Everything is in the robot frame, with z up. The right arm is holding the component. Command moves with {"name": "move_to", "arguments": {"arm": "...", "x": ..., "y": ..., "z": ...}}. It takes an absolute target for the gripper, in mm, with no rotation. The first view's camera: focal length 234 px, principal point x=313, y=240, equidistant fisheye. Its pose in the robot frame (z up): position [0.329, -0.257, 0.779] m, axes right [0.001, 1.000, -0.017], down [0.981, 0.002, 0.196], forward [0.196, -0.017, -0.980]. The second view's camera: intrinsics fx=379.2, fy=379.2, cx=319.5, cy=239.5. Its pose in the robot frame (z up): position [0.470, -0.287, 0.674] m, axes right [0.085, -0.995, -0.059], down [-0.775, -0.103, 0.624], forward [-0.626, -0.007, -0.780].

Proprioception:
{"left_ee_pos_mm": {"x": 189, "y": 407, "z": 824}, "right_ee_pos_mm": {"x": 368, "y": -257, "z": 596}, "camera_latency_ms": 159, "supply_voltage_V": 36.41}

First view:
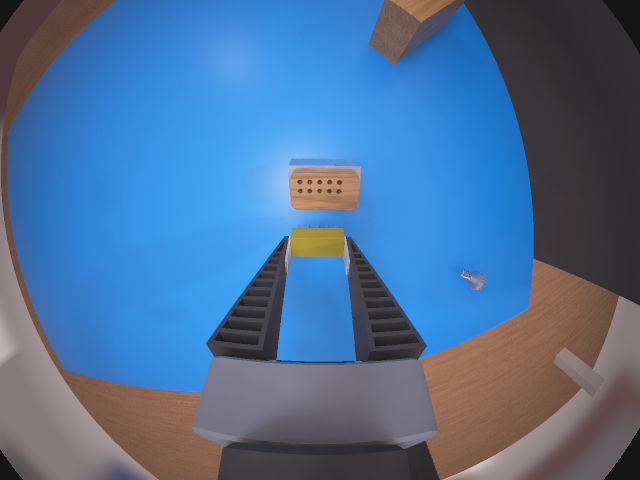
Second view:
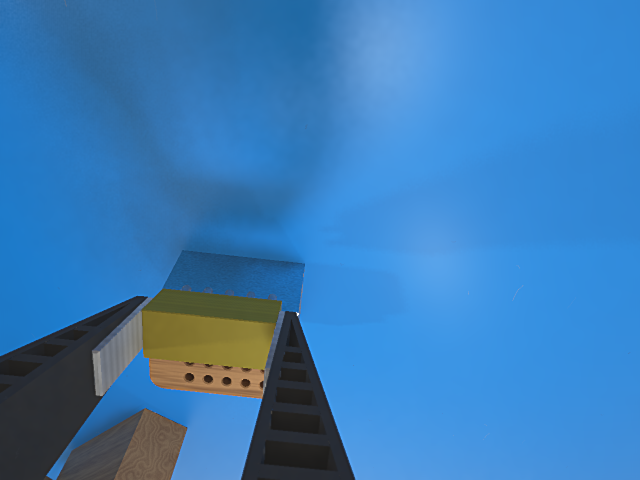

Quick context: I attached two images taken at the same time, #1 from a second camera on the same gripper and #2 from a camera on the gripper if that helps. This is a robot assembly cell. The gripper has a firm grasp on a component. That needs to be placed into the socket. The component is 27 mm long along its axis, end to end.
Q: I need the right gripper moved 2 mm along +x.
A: {"name": "move_to", "arguments": {"arm": "right", "x": 370, "y": -257, "z": 596}}
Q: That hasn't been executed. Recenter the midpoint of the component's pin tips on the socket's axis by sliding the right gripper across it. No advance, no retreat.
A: {"name": "move_to", "arguments": {"arm": "right", "x": 334, "y": -255, "z": 610}}
